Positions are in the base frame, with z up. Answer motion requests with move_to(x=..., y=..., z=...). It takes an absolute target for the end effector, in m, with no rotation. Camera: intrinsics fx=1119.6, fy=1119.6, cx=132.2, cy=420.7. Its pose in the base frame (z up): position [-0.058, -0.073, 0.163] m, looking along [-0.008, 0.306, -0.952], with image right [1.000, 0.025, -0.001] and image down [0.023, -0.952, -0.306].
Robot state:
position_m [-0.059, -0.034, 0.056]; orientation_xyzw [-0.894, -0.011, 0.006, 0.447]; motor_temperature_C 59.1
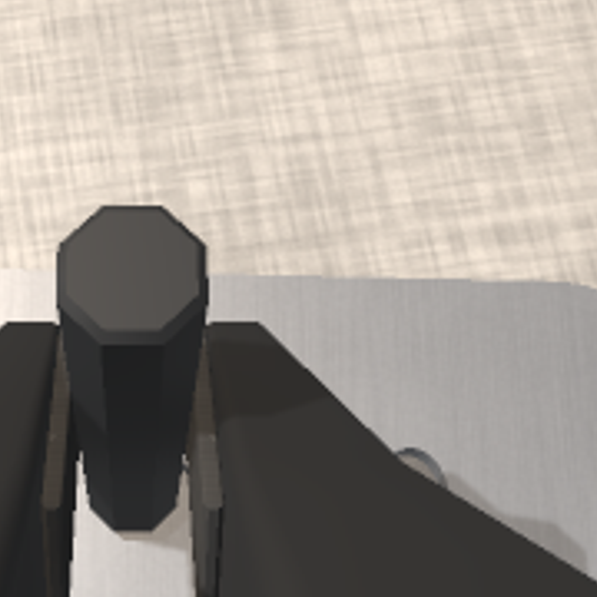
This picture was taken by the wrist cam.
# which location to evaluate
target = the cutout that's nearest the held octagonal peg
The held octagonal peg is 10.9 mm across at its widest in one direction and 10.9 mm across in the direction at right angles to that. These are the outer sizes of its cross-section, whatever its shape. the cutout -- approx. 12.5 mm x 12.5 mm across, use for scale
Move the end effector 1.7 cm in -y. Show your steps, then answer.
Now at [-0.059, -0.034, 0.056]
Move by [0.000, -0.017, 0.000]
x: -0.059 + 0.000 = -0.059
y: -0.034 - 0.017 = -0.051
z: 0.056 + 0.000 = 0.056
Answer: move_to(x=-0.059, y=-0.051, z=0.056)
